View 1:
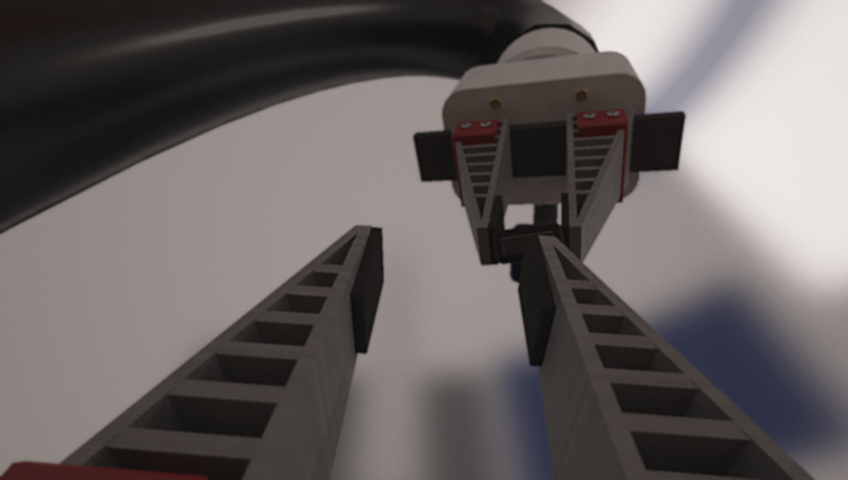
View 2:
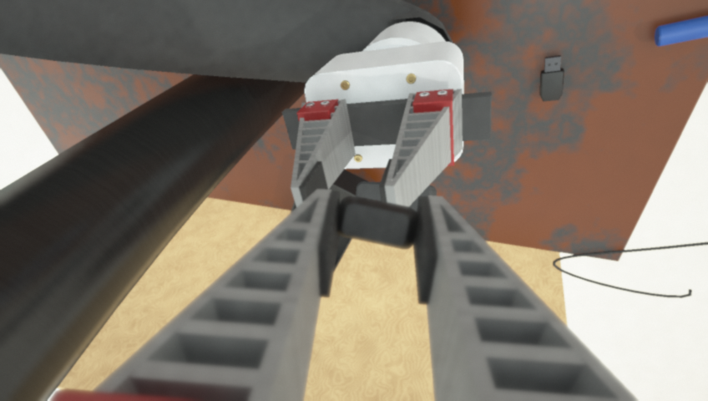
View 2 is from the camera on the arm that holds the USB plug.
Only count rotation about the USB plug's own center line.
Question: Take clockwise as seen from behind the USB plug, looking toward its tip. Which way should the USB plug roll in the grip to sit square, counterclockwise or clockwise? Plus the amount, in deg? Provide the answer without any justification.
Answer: Counterclockwise, 8°
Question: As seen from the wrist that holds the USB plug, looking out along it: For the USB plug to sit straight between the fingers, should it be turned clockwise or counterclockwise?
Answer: Counterclockwise
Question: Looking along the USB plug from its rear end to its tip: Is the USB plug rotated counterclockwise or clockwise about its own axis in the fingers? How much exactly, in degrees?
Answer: Clockwise, 8°
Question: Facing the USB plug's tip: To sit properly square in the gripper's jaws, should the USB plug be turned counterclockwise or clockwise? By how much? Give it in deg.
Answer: Clockwise, 8°
